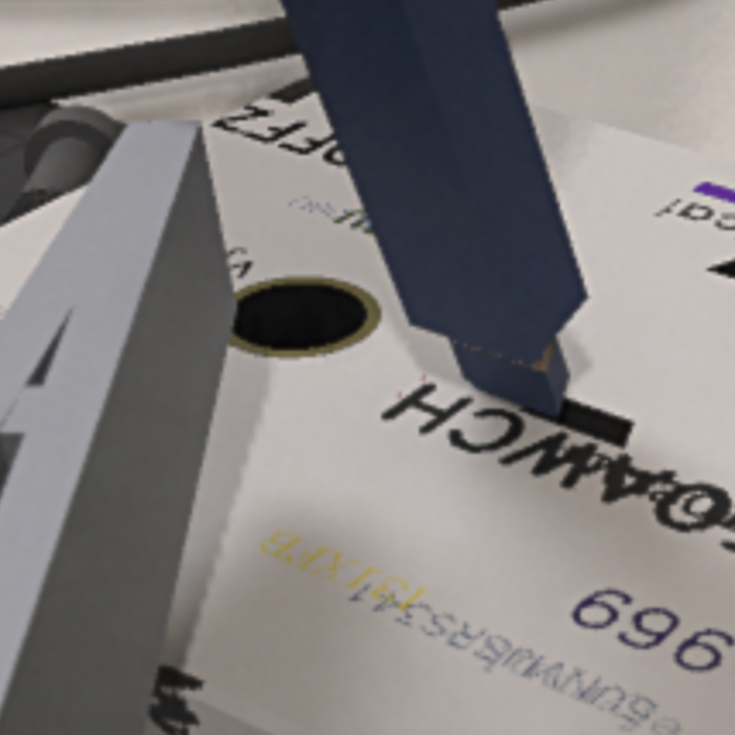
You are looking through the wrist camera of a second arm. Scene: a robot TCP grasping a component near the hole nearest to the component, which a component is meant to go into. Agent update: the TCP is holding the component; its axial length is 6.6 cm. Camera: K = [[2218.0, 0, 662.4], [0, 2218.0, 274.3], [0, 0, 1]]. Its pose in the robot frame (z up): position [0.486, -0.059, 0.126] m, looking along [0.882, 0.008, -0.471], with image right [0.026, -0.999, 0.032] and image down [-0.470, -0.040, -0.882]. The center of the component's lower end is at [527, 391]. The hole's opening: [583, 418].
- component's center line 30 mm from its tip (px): [409, 63]
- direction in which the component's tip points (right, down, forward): [0.20, 0.71, 0.67]
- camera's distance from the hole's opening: 15.6 cm
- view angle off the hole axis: 58.2°
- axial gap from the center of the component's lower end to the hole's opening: 0.8 mm
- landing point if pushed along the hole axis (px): [527, 401]
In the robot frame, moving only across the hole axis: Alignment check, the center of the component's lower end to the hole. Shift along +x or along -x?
-x
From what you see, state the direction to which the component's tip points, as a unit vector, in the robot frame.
[0.27, -0.22, -0.94]
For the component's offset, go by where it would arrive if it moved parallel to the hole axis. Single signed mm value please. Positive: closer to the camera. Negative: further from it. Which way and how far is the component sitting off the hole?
-2.4
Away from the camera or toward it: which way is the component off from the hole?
away
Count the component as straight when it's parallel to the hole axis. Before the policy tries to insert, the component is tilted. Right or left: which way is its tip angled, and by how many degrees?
Right, 13.9 degrees
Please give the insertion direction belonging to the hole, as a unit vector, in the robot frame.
[0.00, 0.00, -1.00]
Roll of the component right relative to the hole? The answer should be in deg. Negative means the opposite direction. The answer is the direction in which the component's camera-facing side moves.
-2.7
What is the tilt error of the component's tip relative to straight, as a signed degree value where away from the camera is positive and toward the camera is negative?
+15.1°
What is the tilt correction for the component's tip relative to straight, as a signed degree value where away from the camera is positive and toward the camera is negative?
-15.1°
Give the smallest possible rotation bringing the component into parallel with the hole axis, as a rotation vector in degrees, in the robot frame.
[13, 16, 0]
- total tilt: 20.4°
